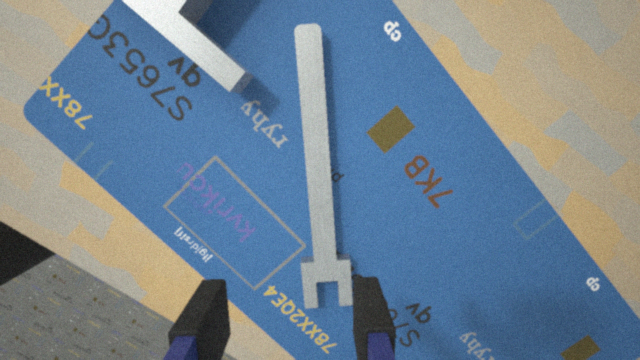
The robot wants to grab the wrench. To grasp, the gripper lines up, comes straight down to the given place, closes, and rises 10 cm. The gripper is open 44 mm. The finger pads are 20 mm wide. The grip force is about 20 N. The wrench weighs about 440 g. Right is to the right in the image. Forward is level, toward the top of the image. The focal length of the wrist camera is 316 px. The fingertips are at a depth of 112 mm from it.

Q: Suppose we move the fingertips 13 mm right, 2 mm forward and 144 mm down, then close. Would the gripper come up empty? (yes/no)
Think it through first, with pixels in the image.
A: Open fingertips: (293, 192) and (348, 191)
Their height above the table: 14 mm
Way in: clear.
Between the pads: nothing. They close 2 mm short of it.
Answer: yes

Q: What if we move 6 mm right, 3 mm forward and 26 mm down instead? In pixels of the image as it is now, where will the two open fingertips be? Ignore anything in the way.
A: (259, 263) and (360, 261)

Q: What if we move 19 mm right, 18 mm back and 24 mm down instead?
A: (288, 308) and (388, 307)

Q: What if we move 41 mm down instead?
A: (251, 254) and (343, 253)

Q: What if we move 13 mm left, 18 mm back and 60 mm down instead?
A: (236, 268) and (316, 267)

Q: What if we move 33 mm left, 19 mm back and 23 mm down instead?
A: (170, 313) and (271, 311)

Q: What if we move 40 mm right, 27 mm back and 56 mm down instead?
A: (332, 286) and (412, 285)

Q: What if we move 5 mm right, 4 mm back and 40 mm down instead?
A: (262, 261) and (354, 260)
